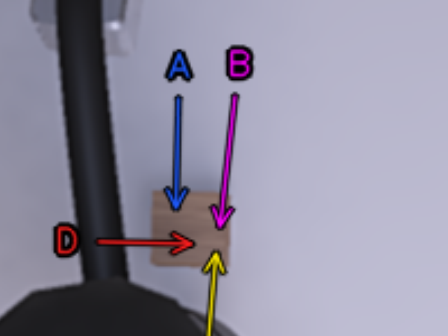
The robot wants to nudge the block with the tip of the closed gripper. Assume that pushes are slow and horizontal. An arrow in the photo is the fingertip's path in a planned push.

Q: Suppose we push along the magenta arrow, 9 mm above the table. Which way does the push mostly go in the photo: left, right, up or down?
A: down

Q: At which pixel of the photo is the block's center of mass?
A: [191, 229]

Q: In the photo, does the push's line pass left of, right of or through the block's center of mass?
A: Right of it

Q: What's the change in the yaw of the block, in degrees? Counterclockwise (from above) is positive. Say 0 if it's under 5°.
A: -35
